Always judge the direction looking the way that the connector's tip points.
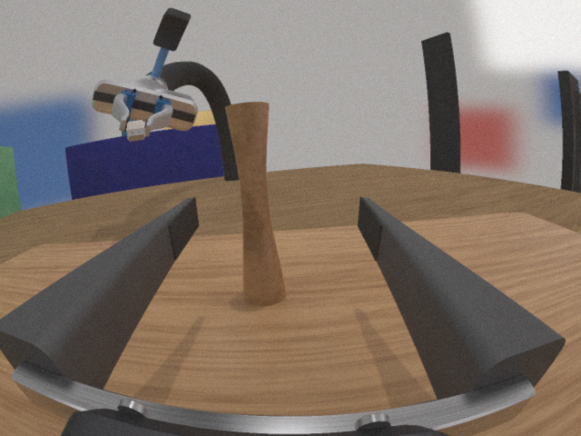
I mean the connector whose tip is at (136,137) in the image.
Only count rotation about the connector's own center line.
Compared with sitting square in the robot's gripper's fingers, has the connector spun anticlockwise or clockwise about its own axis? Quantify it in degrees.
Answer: clockwise, 18°
